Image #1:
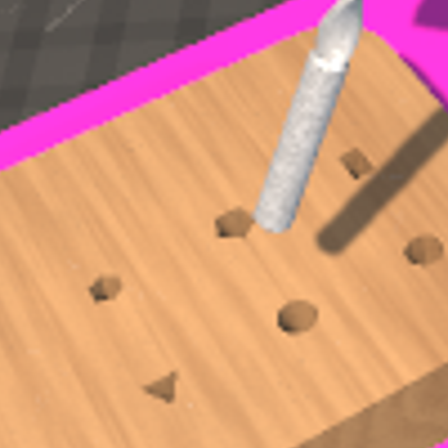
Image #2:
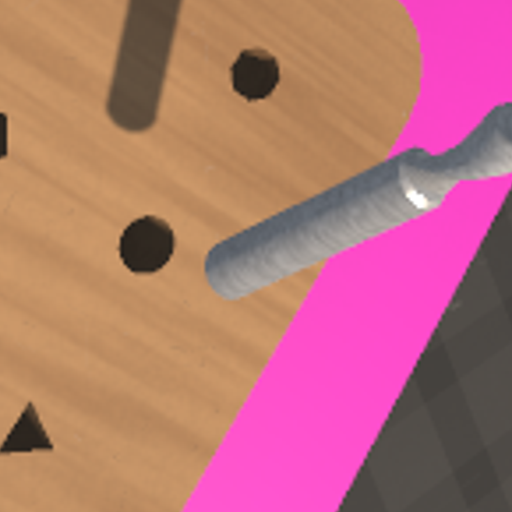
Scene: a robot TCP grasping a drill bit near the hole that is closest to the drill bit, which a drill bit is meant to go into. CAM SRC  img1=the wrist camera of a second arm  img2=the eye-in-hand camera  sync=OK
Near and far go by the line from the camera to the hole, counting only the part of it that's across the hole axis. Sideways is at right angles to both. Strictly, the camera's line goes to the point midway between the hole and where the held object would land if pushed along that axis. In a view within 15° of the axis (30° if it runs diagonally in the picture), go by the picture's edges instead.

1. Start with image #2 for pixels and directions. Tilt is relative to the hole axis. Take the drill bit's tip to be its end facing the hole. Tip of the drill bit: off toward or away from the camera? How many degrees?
Toward, 7°
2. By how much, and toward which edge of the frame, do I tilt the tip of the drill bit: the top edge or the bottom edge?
27° toward the top edge
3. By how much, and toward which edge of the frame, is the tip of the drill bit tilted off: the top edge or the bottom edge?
27° toward the bottom edge
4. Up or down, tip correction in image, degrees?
Up 27°
